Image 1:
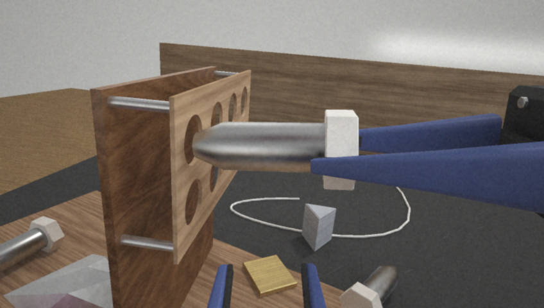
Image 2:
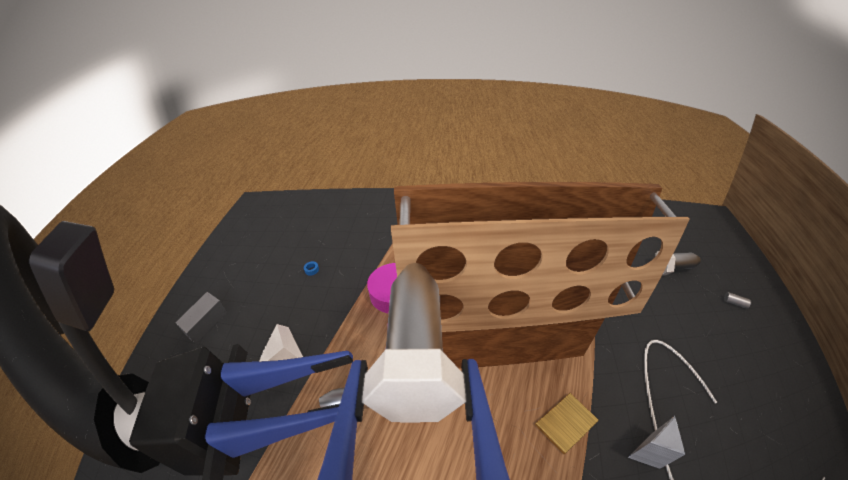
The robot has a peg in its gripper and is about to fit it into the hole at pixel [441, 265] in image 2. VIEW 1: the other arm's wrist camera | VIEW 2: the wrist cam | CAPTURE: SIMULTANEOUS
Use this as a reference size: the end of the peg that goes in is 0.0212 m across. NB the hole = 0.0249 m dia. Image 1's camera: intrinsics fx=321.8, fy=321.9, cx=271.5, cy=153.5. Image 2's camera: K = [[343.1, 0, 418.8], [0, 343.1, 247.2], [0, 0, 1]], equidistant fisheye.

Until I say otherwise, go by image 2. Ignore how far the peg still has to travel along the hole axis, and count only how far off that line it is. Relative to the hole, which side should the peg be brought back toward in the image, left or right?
Right
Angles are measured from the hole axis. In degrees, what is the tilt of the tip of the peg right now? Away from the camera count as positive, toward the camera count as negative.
+5°
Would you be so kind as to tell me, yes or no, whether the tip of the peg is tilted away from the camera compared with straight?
Yes
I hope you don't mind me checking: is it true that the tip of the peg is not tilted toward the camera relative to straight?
Yes
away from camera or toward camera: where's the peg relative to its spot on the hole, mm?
toward camera, 1.9 mm
